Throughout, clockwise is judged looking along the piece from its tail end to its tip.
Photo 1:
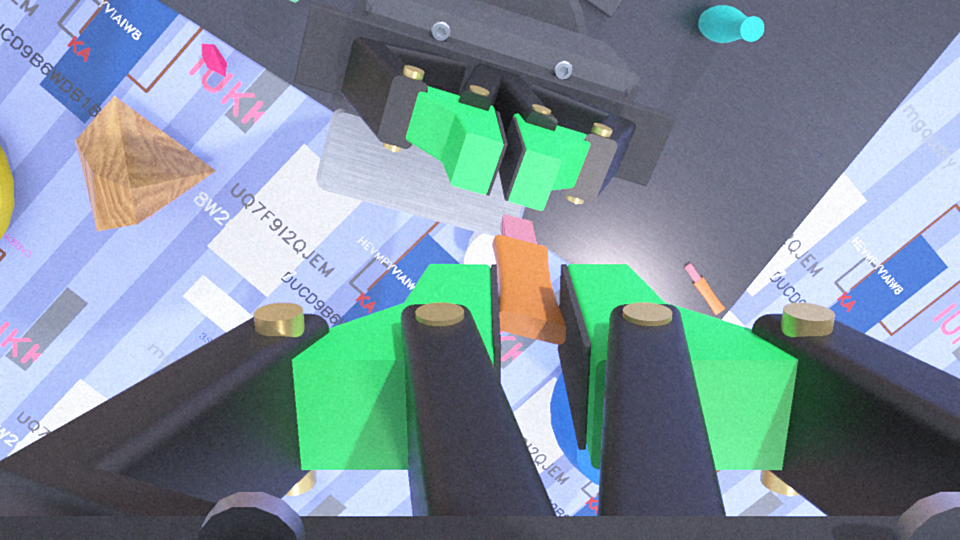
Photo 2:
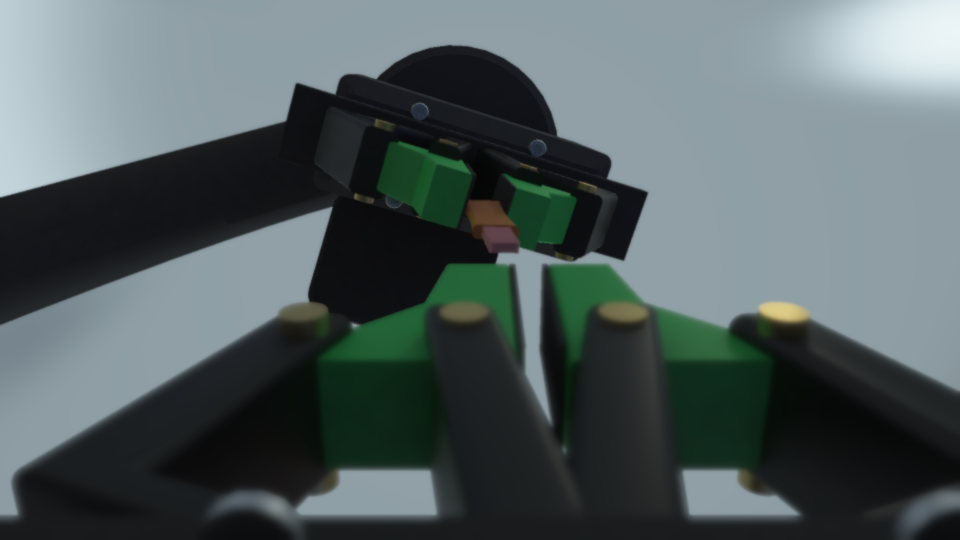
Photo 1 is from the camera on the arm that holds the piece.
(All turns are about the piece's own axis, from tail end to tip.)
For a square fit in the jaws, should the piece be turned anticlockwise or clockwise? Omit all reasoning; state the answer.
anticlockwise
